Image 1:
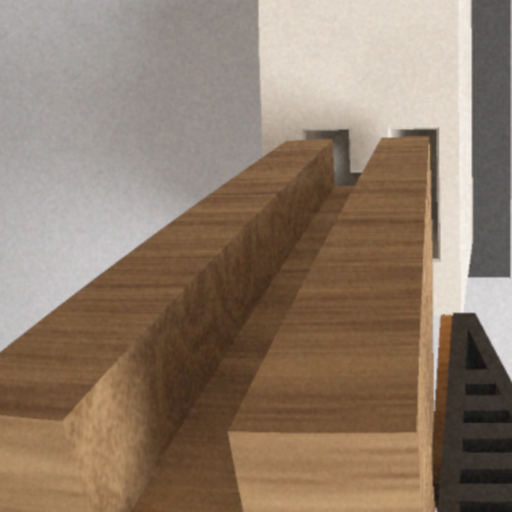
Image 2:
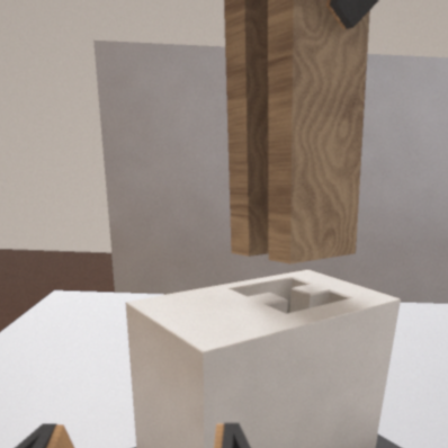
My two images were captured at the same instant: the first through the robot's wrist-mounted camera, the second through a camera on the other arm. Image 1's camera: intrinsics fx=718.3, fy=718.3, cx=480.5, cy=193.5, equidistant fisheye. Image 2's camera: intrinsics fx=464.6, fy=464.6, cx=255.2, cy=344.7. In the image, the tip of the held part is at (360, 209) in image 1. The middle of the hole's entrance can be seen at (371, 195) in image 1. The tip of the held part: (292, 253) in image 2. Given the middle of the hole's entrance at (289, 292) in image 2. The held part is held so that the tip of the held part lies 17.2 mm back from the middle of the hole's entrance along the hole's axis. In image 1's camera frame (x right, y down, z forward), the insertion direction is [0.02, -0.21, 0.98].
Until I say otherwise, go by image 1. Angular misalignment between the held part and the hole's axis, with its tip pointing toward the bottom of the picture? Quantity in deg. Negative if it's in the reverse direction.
0
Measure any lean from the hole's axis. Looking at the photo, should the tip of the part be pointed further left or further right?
It should be pointed further right.
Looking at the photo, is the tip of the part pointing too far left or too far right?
It's pointing too far left.
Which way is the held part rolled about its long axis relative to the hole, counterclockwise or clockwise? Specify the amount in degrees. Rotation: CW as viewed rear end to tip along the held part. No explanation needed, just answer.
counterclockwise, 1°
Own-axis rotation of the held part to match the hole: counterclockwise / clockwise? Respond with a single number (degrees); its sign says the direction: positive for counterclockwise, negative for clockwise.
-1
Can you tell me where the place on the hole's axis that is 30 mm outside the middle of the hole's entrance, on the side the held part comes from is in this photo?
(350, 221)
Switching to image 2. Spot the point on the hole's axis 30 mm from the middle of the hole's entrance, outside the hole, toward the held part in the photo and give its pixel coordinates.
(295, 222)
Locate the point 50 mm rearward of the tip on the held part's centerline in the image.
(294, 122)
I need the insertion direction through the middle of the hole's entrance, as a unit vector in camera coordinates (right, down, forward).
[-0.04, 0.92, 0.40]
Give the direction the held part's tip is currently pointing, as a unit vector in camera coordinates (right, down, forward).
[0.01, 0.94, 0.33]
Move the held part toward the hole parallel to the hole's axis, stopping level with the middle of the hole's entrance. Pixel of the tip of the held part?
(289, 292)
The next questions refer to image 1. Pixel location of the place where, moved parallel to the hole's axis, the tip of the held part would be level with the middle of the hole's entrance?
(371, 195)
